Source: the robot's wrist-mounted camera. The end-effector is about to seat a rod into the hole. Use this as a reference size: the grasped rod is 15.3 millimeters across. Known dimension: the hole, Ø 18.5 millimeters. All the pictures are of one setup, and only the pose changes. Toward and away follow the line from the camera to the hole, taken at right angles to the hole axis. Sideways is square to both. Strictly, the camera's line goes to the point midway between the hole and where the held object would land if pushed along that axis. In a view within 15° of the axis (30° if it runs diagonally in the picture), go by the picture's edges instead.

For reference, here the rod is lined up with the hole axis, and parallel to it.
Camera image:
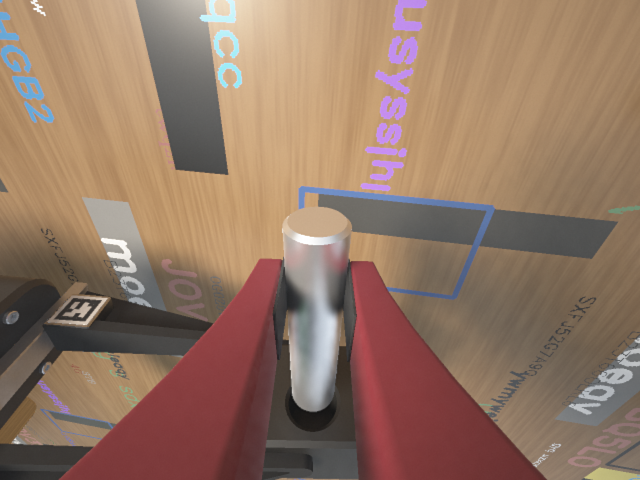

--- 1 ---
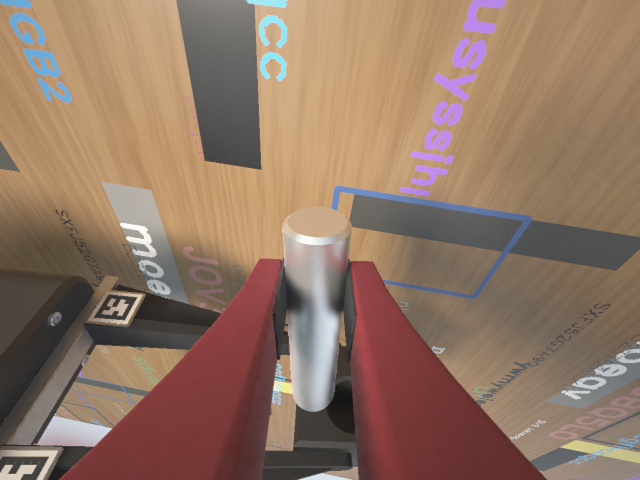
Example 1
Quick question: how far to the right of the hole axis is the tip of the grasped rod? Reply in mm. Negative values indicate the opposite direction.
-15.1
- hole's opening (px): (351, 402)
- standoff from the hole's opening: 14.0 mm

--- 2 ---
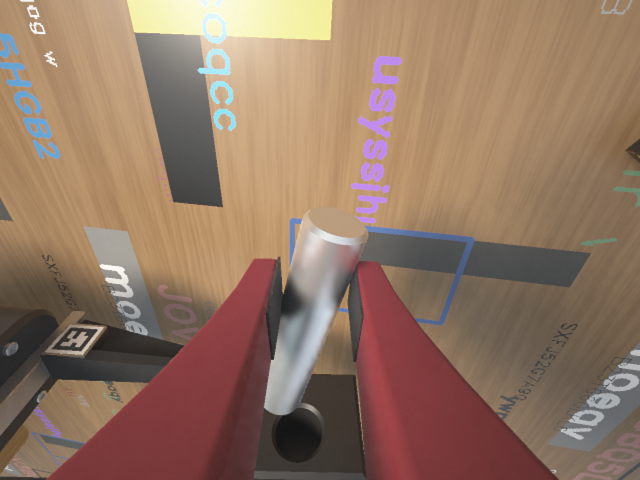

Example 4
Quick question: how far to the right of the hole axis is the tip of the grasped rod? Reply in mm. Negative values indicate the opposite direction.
-6.0
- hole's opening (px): (298, 430)
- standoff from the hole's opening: 22.3 mm

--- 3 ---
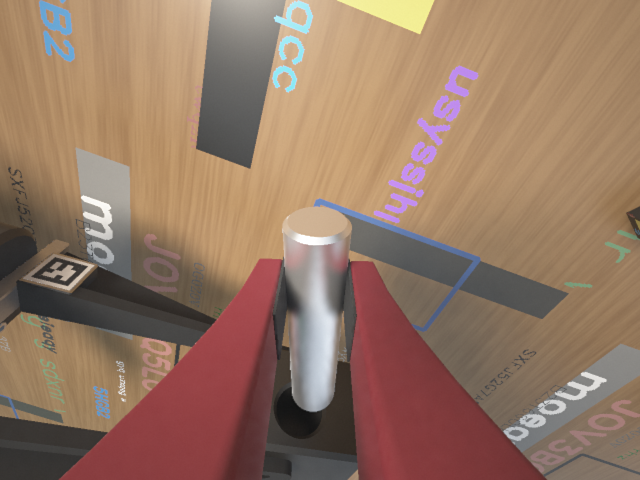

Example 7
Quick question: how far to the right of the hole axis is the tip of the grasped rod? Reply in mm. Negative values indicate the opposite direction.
1.1
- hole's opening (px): (300, 407)
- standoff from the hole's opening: 13.4 mm

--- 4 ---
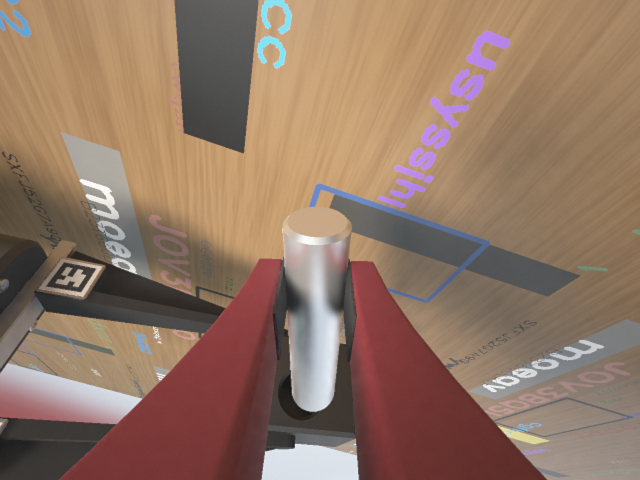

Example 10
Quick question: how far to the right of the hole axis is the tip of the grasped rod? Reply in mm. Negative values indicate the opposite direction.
-0.6
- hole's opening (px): (301, 392)
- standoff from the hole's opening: 23.6 mm

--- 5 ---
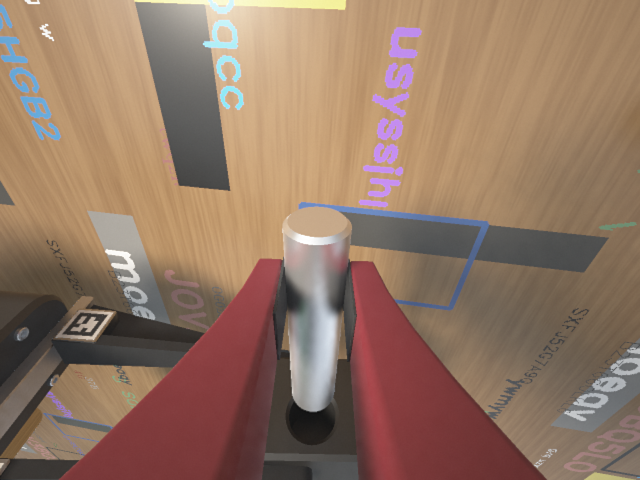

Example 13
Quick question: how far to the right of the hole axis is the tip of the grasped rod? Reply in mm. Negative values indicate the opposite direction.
0.1
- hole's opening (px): (312, 413)
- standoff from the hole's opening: 15.8 mm

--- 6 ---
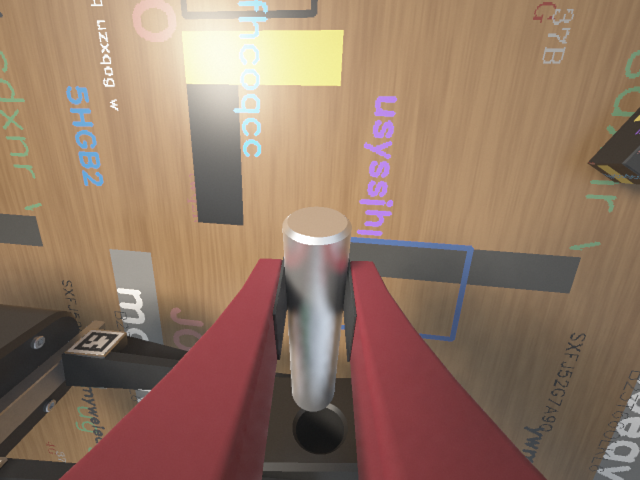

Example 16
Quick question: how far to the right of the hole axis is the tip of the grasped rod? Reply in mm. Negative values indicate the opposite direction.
-2.9
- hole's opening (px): (320, 425)
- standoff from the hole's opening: 16.5 mm

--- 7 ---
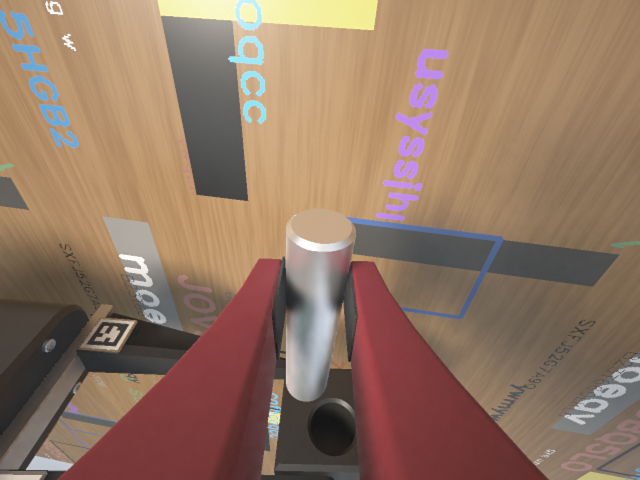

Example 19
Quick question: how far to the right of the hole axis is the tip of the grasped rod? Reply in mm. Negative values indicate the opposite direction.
-12.0
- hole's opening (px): (333, 424)
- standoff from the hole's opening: 23.1 mm
